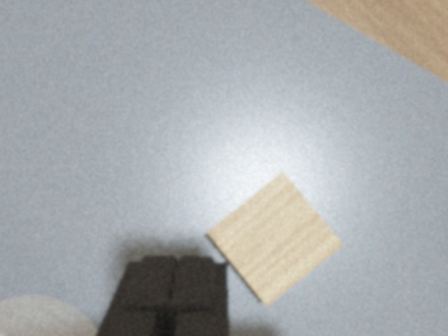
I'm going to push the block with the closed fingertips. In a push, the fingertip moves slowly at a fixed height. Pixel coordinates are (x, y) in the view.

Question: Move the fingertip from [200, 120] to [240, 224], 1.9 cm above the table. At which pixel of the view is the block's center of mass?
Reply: [272, 237]

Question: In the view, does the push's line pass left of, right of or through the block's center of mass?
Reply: Left of it

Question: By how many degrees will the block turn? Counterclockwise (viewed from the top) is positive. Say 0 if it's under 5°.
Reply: 21
